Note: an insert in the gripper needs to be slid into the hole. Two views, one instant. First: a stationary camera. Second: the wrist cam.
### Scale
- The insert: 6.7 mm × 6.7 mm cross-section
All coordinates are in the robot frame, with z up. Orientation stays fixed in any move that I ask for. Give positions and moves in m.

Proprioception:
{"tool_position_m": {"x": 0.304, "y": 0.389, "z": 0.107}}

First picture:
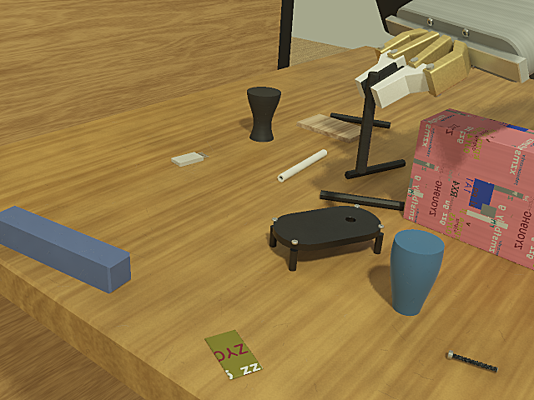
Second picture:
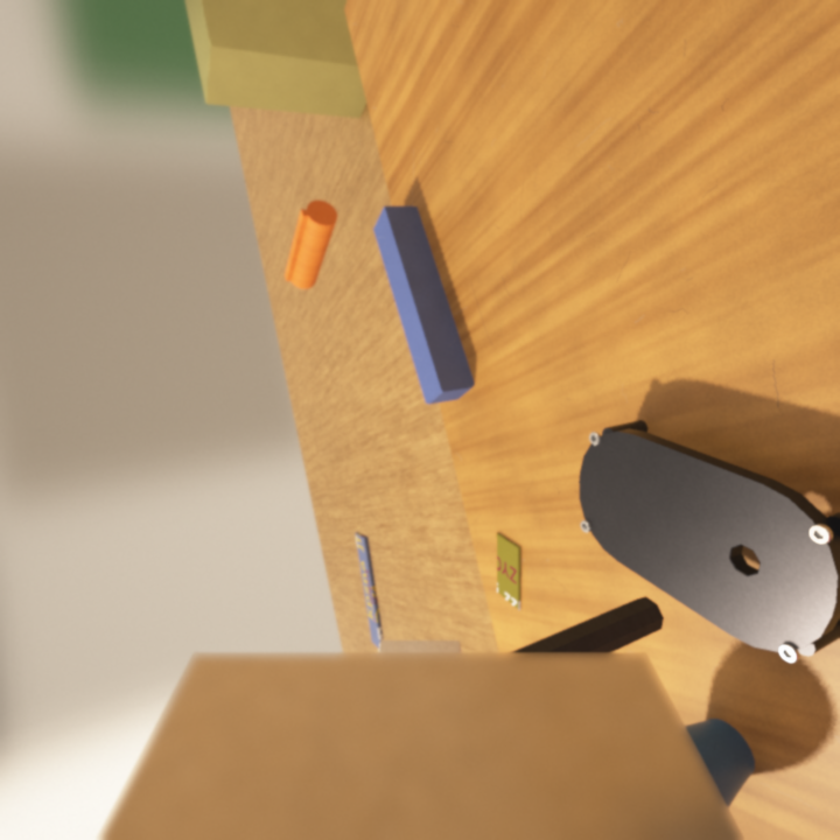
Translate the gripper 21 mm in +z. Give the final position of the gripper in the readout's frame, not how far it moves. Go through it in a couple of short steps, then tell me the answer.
Now at {"x": 0.304, "y": 0.389, "z": 0.107}
Move by {"x": 0.000, "y": 0.000, "z": 0.021}
x: 0.304 + 0.000 = 0.304
y: 0.389 + 0.000 = 0.389
z: 0.107 + 0.021 = 0.128
So: {"x": 0.304, "y": 0.389, "z": 0.128}

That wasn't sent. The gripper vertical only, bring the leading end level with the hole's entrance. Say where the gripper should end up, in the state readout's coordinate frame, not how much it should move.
{"x": 0.304, "y": 0.389, "z": 0.072}
